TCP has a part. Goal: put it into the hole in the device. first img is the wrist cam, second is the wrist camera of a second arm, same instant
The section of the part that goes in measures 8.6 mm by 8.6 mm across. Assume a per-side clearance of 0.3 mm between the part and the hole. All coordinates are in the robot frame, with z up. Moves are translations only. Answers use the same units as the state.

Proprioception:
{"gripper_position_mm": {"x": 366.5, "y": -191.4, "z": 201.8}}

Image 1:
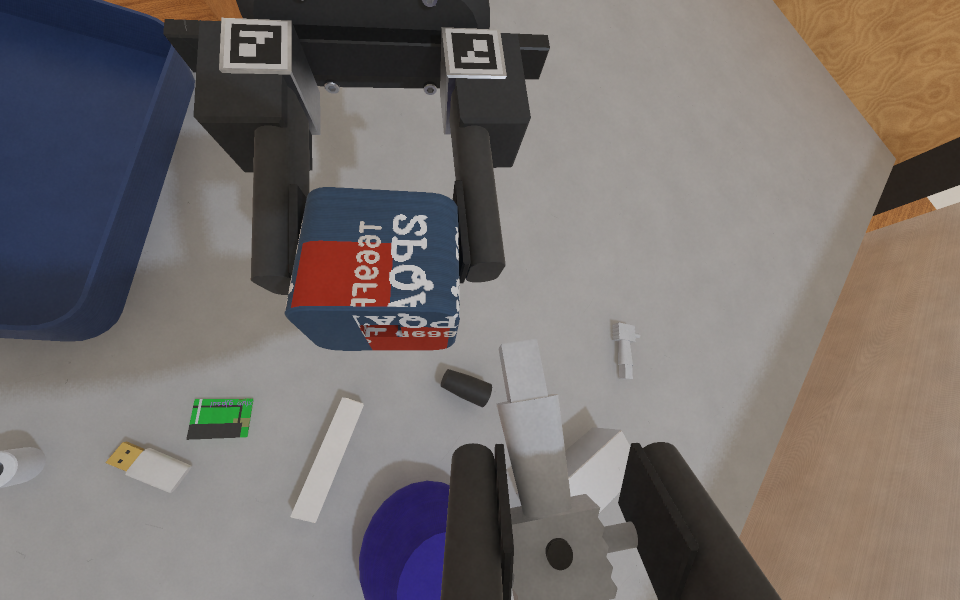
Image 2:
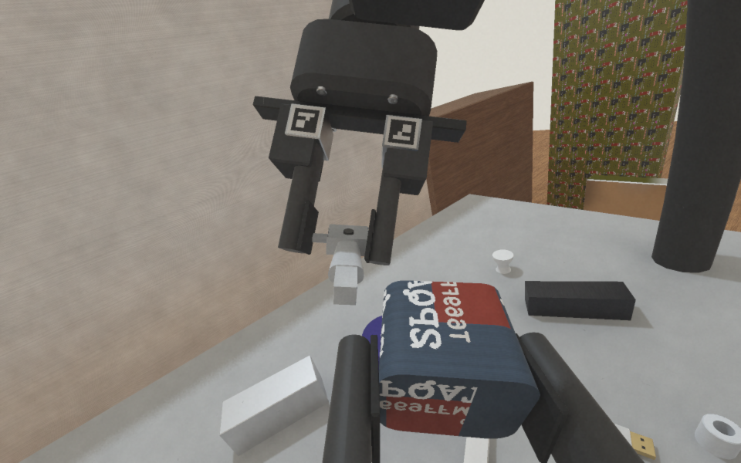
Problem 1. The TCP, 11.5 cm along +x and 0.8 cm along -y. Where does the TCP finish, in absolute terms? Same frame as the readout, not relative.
{"x": 481.5, "y": -199.4, "z": 201.8}
